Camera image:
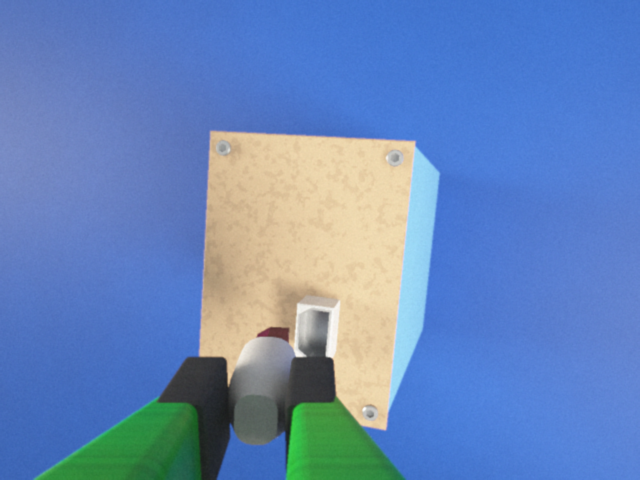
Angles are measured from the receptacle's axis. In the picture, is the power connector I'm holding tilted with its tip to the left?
Yes
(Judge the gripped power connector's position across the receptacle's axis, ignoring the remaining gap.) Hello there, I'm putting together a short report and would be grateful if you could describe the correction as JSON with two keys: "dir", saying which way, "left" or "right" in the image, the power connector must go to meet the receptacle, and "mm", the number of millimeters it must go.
{"dir": "right", "mm": 7.0}
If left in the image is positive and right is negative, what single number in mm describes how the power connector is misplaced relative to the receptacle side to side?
+7.0 mm
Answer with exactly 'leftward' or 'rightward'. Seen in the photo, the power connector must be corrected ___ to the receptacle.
rightward
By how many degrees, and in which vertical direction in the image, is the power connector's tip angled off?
6° up
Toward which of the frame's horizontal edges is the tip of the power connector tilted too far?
Toward the top edge
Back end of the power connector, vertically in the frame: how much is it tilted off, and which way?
6°, down
